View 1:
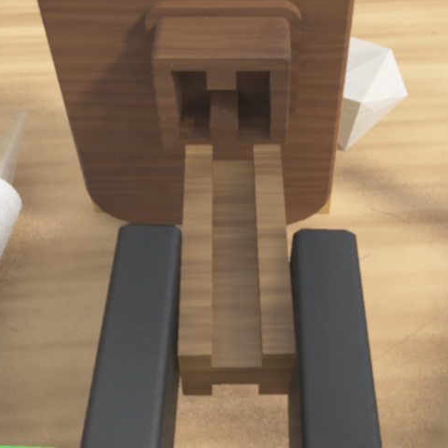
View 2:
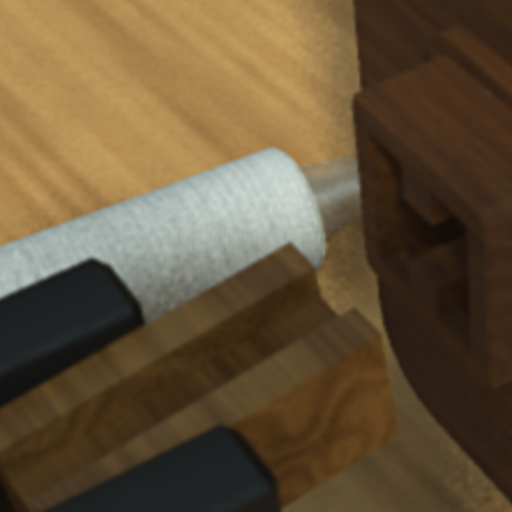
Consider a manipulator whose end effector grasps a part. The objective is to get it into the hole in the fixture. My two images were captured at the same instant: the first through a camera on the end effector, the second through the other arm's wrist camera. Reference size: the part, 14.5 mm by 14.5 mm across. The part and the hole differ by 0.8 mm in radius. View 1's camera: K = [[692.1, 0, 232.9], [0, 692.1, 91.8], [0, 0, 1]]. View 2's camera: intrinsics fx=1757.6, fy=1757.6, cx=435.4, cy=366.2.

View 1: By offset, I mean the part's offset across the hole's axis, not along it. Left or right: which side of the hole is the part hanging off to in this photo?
right
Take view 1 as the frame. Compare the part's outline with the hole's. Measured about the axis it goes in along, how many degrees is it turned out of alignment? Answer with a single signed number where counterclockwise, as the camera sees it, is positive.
-2 degrees
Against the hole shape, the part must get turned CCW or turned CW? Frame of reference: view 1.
CCW
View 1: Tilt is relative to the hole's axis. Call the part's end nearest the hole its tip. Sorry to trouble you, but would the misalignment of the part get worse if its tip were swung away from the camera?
No
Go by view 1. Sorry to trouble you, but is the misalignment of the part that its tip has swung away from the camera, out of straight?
No
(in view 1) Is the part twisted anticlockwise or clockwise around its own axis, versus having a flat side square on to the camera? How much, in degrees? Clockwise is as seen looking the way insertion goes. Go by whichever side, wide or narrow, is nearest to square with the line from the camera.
Clockwise, 1°
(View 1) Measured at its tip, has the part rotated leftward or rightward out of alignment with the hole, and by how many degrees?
Leftward, 3°
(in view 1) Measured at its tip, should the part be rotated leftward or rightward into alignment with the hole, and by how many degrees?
Rightward, 3°
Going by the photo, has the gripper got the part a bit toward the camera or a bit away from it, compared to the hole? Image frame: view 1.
A bit away from the camera, 5.1 mm.
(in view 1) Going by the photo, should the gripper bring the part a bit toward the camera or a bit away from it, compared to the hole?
A bit toward the camera, 5.1 mm.
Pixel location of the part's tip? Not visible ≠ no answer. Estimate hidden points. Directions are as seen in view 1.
(232, 172)
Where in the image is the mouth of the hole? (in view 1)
(222, 107)
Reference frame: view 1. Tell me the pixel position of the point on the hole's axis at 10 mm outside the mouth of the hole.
(220, 151)
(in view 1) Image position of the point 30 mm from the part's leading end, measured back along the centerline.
(235, 358)
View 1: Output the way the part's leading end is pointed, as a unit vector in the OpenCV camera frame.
[-0.02, -0.74, 0.67]
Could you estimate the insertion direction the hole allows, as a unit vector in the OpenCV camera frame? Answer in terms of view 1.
[0.03, -0.68, 0.73]
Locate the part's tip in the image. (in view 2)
(344, 339)
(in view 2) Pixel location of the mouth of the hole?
(420, 244)
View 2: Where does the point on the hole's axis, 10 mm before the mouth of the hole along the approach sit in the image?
(327, 288)
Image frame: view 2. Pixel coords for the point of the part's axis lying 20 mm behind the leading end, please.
(158, 452)
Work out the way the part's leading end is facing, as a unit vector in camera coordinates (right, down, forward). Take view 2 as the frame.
[0.80, -0.50, 0.32]
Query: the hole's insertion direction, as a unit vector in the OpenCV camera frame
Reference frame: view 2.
[0.83, -0.42, 0.36]
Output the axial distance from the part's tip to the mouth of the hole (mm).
9.7 mm
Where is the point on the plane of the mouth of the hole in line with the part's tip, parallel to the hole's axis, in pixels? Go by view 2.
(433, 295)
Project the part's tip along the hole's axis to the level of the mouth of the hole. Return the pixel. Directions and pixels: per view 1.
(234, 128)
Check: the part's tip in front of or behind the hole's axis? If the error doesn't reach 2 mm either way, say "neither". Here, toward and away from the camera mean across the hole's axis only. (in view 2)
Behind
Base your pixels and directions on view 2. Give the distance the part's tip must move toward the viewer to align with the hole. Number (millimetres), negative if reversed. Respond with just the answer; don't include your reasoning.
+2.6
